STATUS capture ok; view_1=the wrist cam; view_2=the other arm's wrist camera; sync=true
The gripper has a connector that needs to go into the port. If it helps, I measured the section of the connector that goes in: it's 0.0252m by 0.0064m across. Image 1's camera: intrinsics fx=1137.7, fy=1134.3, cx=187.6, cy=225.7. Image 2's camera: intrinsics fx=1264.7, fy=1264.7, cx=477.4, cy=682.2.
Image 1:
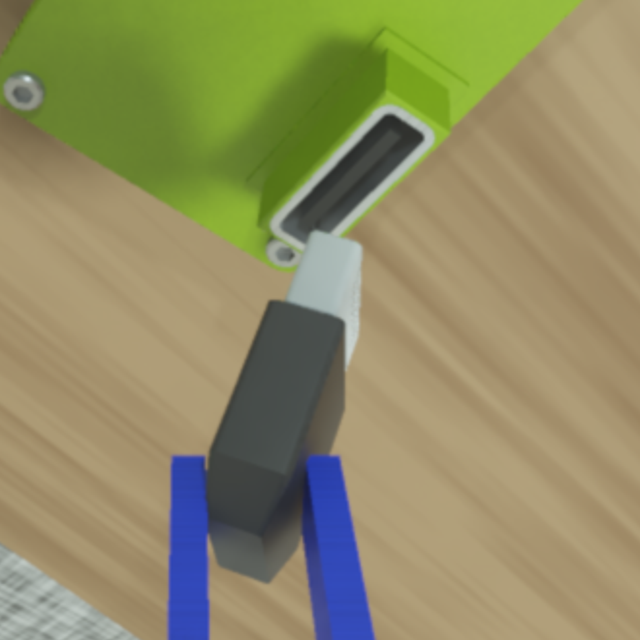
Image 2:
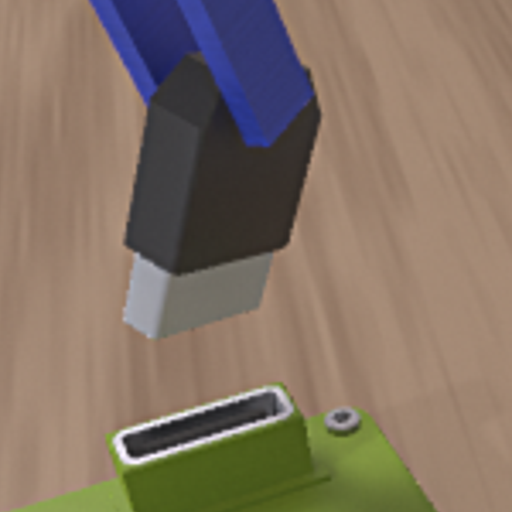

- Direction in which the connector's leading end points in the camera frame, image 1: [0.37, -0.81, 0.46]
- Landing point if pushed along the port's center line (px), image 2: (218, 415)
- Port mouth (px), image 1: (348, 183)
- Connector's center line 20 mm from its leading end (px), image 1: (285, 424)
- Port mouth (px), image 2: (204, 424)
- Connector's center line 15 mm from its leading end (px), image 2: (216, 217)
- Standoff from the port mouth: 18.4 mm

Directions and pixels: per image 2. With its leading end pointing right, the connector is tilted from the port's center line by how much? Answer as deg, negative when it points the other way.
-24

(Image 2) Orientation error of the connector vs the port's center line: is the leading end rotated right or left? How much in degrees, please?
24° left
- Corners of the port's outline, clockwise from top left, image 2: (119, 436), (273, 389), (287, 412), (130, 461)
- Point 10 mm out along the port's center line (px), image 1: (345, 228)

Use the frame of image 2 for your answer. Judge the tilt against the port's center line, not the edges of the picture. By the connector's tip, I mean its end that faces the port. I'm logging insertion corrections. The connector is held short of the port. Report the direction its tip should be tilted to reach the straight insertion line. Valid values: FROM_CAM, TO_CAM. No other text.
FROM_CAM

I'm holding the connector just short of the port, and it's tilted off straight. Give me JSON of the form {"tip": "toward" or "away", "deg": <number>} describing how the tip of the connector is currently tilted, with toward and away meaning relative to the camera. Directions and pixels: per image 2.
{"tip": "toward", "deg": 3}
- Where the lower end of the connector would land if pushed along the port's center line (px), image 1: (343, 200)
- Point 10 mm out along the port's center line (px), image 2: (190, 371)
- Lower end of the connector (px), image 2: (194, 313)

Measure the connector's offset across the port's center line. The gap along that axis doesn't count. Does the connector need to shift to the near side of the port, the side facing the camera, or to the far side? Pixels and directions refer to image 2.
near

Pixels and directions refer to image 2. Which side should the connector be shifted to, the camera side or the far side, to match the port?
The camera side, 1.6 mm.

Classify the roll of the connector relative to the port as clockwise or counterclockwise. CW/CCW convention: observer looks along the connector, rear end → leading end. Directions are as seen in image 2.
Counterclockwise

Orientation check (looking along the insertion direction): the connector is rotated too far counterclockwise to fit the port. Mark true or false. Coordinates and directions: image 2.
True

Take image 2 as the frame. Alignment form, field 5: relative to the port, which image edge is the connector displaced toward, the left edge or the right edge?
Right edge

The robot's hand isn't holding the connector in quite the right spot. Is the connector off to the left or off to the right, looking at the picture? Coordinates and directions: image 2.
It's off to the right.
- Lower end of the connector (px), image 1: (336, 286)

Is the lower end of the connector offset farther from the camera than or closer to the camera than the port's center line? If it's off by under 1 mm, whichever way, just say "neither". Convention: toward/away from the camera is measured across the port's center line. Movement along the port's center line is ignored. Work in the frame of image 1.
Farther

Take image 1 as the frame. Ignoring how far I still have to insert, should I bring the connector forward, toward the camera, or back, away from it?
I should bring it forward.

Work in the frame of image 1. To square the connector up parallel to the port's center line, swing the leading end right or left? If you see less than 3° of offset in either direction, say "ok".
Left
